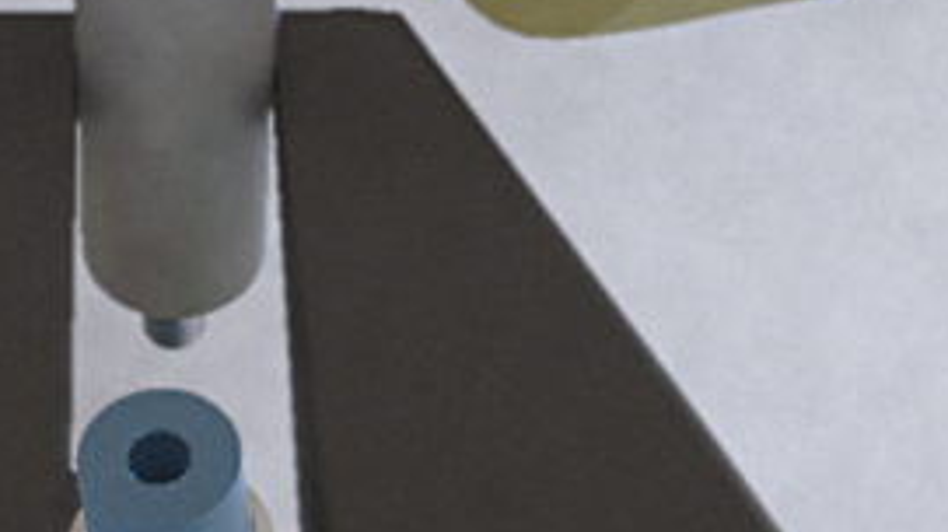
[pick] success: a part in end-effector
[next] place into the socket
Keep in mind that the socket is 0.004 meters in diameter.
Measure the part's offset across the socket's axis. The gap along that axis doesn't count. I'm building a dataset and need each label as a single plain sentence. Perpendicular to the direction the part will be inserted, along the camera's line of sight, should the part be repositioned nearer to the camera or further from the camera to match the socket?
It should be repositioned nearer to the camera.

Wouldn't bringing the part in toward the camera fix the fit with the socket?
Yes

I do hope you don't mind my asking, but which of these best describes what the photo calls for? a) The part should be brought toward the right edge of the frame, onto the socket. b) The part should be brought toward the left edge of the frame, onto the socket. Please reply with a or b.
b

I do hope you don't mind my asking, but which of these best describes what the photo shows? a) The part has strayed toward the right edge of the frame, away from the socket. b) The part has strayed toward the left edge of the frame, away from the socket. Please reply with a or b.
a

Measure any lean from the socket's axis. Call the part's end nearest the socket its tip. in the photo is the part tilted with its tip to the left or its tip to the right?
left

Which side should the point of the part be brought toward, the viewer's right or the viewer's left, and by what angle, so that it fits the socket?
The viewer's right, 4°

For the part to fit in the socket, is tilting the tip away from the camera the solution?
No

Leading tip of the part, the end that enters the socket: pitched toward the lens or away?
Away
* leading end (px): [173, 325]
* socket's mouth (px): [158, 456]
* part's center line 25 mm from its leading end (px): [175, 46]
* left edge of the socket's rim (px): [126, 460]
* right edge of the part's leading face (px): [204, 323]
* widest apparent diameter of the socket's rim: 65 px
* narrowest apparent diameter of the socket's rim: 54 px
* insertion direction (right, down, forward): [0.09, 0.69, 0.72]
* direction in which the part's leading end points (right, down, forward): [0.01, 0.67, 0.74]
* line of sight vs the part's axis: 35 deg
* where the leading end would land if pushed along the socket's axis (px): [188, 443]
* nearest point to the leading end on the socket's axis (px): [142, 338]
